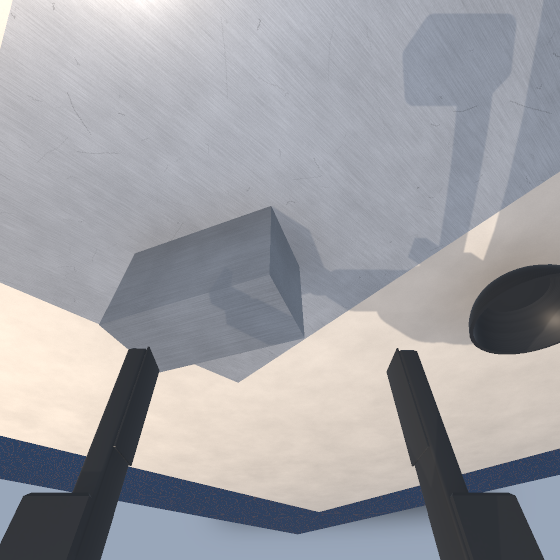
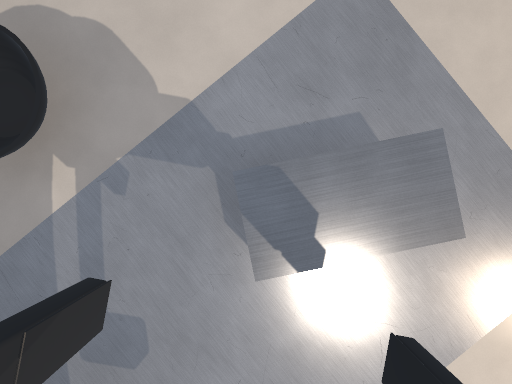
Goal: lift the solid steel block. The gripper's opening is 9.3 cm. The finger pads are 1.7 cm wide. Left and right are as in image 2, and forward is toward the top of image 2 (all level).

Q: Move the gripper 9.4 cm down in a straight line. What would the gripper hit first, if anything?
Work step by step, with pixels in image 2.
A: Path of the gripper's tip: (246, 331) to (251, 262)
Height above the table: 11.8 cm to 2.5 cm
Nothing is in the way.
Answer: Nothing
